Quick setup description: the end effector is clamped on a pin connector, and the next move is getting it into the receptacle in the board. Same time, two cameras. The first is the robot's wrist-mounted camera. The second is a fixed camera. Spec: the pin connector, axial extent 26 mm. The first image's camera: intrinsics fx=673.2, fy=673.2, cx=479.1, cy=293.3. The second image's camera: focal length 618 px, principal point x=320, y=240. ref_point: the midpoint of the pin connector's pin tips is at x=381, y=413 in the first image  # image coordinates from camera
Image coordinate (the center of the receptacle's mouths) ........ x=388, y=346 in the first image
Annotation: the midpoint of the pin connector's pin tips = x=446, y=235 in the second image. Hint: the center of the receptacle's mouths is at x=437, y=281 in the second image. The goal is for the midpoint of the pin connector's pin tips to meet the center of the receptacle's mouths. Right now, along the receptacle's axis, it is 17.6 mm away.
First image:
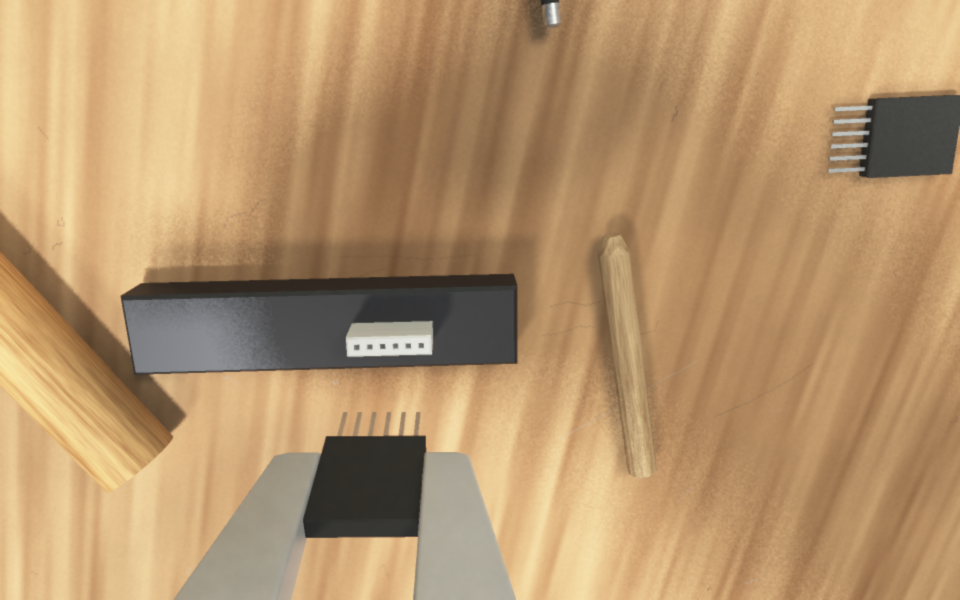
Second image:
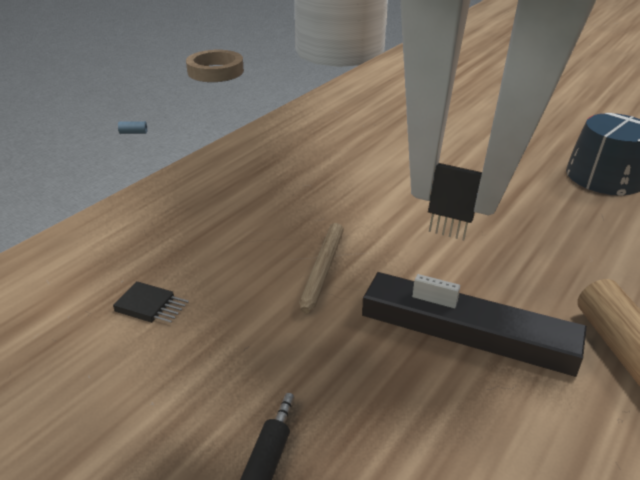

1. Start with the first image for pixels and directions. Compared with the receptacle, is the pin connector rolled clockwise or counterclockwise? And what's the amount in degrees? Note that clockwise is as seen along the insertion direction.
clockwise, 1°
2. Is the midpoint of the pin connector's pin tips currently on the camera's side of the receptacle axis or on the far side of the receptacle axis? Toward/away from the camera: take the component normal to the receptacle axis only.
far side
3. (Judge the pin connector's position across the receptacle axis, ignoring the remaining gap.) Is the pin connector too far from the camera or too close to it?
Too far from the camera, by 5.5 mm.
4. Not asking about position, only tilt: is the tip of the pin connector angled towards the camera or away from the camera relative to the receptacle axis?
towards
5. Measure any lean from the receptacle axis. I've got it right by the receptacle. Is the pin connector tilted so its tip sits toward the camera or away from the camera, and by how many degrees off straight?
Tip toward the camera, 11°
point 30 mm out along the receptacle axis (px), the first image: x=370, y=417
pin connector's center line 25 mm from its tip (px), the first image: x=363, y=522
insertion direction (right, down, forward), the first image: [-0.03, -0.29, 0.96]
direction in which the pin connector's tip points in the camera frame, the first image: [-0.02, -0.46, 0.89]
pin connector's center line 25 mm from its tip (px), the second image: x=459, y=172
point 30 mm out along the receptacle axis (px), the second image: x=447, y=215
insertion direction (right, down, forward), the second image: [0.00, 0.81, 0.58]
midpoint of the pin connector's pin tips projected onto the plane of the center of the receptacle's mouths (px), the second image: x=440, y=273
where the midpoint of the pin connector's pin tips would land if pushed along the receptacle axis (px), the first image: x=391, y=373
